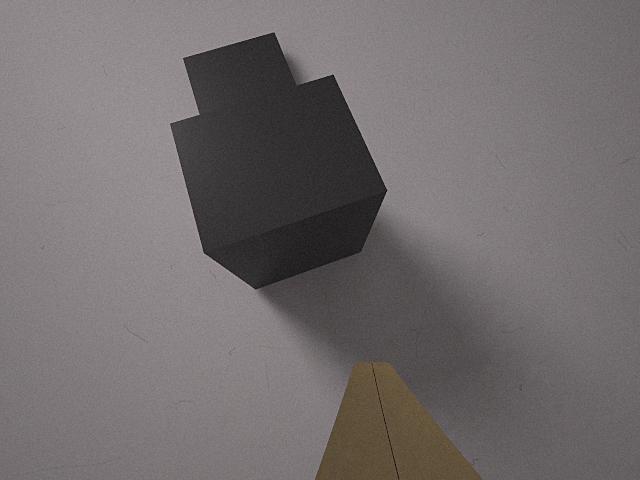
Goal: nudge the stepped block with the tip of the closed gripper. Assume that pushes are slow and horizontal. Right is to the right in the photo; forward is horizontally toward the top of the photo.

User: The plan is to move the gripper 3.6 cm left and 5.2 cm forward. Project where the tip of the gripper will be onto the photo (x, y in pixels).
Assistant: (252, 197)

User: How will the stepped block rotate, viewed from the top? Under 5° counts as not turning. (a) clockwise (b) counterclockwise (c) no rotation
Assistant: a
